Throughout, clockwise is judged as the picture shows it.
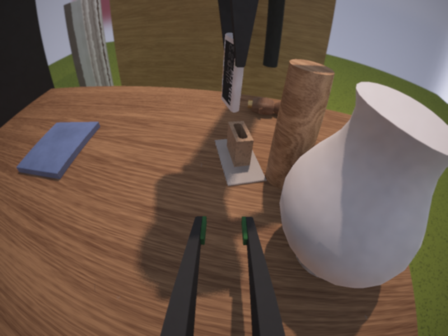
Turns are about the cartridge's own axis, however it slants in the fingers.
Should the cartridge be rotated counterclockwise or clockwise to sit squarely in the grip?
clockwise
